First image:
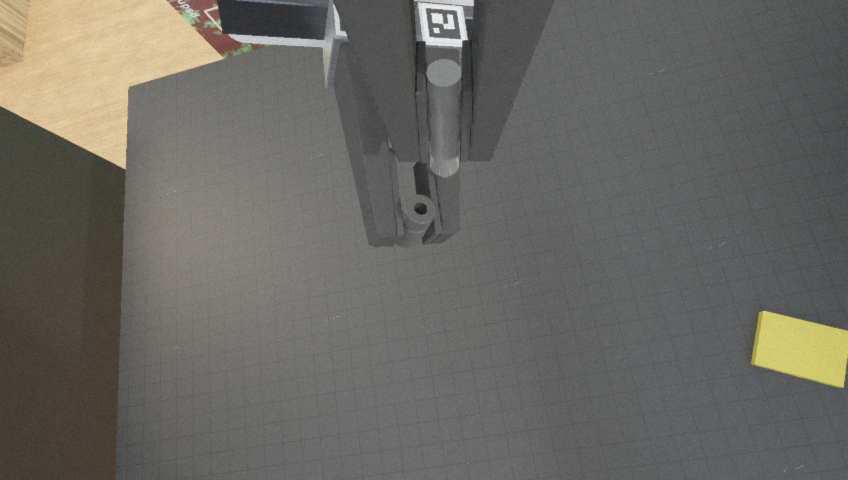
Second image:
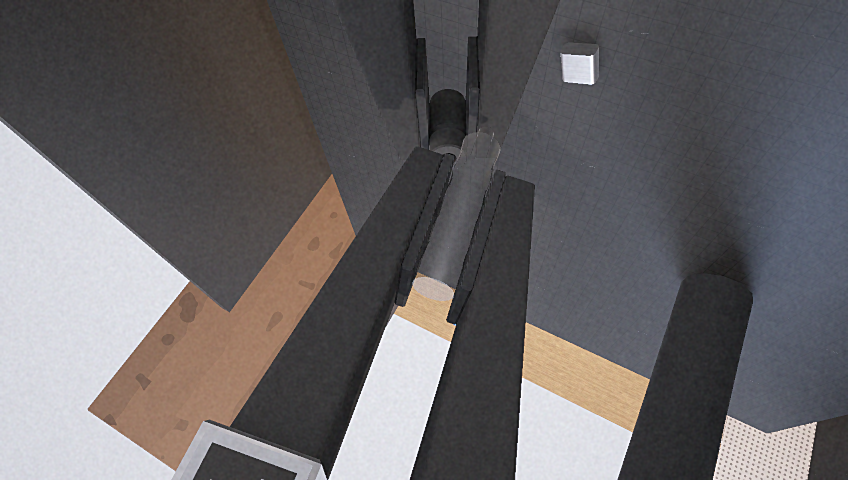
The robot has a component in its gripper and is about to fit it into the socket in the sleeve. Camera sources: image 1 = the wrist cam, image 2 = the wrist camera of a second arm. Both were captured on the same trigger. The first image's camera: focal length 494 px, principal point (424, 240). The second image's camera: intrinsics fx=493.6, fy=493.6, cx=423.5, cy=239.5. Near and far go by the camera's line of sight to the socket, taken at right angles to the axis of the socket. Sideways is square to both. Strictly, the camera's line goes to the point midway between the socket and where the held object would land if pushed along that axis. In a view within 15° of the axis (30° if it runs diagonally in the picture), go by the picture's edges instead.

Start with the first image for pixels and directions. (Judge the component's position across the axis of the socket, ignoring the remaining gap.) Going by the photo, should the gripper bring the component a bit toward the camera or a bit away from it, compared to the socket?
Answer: A bit toward the camera, 15.4 mm.

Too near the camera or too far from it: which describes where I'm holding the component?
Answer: Too far from it.

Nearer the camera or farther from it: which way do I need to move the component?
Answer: Nearer the camera.

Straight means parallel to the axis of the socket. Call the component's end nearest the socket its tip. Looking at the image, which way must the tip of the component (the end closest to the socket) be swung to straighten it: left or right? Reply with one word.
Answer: left

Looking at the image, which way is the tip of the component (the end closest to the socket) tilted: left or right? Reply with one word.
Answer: right

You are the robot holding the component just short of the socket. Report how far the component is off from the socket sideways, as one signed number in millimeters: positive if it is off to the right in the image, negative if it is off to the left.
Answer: +1.3 mm

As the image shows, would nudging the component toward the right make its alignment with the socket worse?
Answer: Yes
